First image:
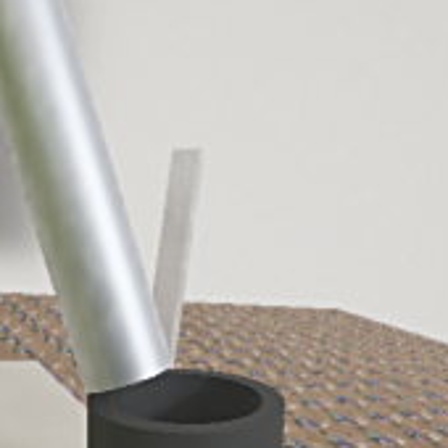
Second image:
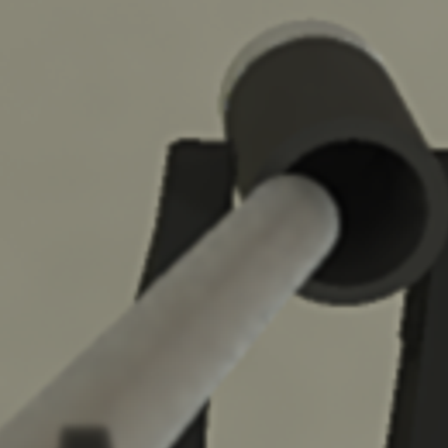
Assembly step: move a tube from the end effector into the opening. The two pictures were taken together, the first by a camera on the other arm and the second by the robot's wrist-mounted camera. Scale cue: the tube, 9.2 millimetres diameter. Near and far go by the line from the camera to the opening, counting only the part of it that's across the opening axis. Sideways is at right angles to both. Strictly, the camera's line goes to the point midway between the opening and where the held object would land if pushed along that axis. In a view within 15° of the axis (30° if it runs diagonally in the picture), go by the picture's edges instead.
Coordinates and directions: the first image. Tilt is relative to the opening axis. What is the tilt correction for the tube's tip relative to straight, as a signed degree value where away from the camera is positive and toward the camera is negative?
+6.4°
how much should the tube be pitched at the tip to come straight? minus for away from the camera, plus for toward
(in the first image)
-6.4°
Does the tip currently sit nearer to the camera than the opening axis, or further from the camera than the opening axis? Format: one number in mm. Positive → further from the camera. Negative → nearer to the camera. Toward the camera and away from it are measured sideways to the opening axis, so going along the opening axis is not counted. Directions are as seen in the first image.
0
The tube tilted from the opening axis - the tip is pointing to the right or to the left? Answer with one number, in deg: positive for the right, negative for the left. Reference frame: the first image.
18.2
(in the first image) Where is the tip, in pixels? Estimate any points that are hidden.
[129, 376]
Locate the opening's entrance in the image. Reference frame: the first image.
[186, 396]
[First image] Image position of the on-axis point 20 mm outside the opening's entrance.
[193, 199]
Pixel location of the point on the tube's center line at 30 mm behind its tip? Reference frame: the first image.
[40, 87]
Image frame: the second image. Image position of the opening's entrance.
[348, 213]
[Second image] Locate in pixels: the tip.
[290, 221]
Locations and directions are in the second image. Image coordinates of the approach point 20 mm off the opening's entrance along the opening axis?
[378, 289]
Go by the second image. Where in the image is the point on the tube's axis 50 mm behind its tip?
[152, 368]
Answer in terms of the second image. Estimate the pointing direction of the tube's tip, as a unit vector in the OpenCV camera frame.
[0.37, -0.22, 0.90]
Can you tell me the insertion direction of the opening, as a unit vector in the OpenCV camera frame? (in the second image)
[0.06, -0.34, 0.94]
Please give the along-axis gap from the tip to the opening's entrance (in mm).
2 mm
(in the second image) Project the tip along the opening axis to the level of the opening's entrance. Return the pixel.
[288, 214]
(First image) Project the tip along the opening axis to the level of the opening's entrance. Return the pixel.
[128, 395]
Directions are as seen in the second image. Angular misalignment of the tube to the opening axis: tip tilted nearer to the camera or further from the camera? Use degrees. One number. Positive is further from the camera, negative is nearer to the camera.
12.4
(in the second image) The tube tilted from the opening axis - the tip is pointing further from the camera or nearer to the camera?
Further
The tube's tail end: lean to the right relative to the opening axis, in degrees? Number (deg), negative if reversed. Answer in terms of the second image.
-14.9
